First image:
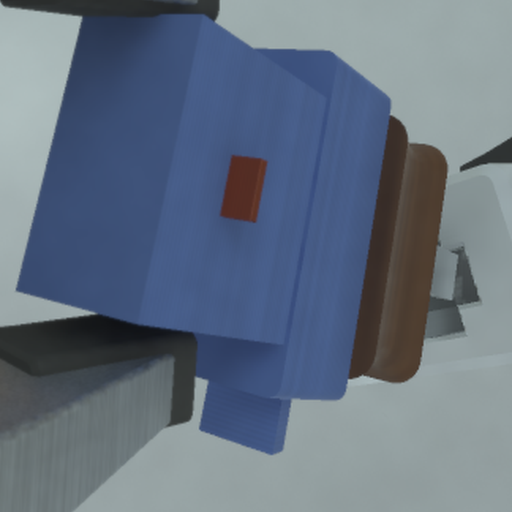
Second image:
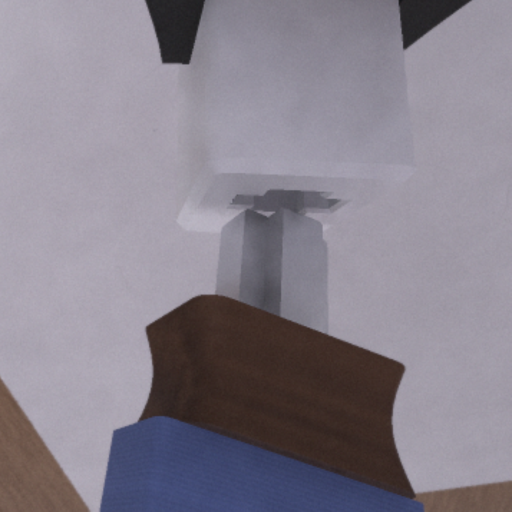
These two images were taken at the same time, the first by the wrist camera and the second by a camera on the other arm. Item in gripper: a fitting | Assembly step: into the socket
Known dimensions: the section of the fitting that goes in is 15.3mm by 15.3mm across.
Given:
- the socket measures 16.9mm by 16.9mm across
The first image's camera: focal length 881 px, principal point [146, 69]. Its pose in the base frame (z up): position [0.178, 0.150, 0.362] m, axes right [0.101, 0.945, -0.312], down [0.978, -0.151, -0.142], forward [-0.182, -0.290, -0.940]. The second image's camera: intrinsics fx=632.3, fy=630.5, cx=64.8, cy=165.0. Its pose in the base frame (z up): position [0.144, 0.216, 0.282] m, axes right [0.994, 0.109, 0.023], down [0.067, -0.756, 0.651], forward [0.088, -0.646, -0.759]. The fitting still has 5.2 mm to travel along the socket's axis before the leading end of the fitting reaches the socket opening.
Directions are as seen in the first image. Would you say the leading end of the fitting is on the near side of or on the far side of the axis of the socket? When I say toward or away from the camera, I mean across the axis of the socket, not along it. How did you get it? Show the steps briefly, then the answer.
The first image: tip at [408, 269], socket at [425, 284]
The second image: tip at [273, 232], socket at [285, 204]
Let g be the gap along the axis, d the offset away from the first image's camera, and s the offset downward in the first image
s ≈ -2.6 mm
In the first image it looks 2.0 mm out along the axis: 0.56 g + 0.83 d + 0.01 s = 2.0
In the second image it looks 4.6 mm out along the axis: 0.97 g + 0.23 d + 0.08 s = 4.6
Solving: g = 5.2 mm, d = -1.1 mm
Answer: Near side

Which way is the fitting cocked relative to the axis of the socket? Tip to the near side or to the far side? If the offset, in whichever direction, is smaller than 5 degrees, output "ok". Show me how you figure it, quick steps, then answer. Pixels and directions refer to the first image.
Tip at [408, 269]
50 mm back along its center line: [265, 215]
If it were straight, that would be at [174, 301]
The difference has a component of 84.9 px to the near side
At about 5.66 px/mm, that's 84.9 / 5.66 = 15.0 mm
Its tail end leans asin(15.0 / 50) = 17° that way, so its tip points to the far side
Answer: Far side

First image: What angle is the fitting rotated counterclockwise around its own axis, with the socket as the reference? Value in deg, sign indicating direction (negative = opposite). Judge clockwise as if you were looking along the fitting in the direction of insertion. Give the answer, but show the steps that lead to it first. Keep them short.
Across its tip, its midline runs from [402, 315] to [415, 225]
Matched to the socket, that would run from [418, 315] to [399, 225]
So it's rolled about 21° clockwise
Answer: -21
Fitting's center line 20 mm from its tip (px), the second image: [268, 348]
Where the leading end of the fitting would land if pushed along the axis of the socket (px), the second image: [272, 201]
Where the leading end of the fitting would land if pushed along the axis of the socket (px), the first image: [427, 267]

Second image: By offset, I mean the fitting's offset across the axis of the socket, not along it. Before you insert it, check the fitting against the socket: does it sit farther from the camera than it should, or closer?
Closer

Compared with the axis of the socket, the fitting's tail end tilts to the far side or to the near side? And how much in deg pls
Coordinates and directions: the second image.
20 degrees to the near side

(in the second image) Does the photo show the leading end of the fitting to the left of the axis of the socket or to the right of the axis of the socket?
Left
